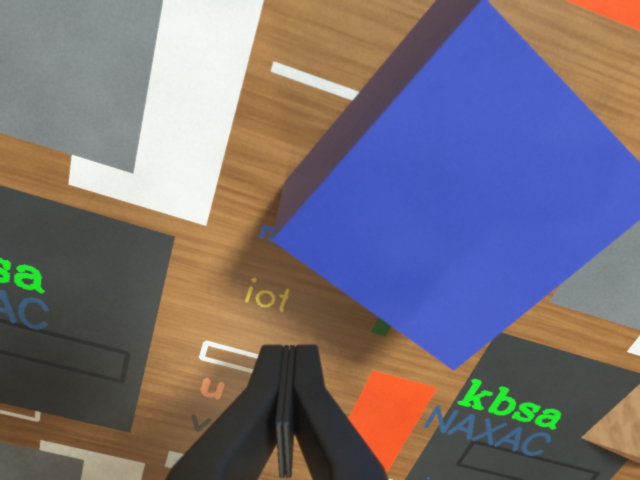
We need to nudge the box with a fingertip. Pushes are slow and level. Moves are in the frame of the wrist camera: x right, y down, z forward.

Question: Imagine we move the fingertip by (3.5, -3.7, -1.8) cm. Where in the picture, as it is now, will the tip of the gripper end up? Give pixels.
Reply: (423, 244)

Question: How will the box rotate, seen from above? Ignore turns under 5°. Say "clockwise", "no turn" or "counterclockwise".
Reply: no turn

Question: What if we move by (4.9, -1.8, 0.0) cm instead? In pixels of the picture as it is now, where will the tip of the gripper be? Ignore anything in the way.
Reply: (457, 308)

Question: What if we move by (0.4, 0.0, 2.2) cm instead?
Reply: (307, 352)

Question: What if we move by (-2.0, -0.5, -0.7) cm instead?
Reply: (218, 359)

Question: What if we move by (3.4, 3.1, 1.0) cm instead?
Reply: (399, 459)

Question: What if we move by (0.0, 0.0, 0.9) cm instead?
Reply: (292, 362)

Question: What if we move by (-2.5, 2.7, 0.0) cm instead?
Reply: (205, 462)

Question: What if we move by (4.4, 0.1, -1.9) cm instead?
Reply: (459, 394)
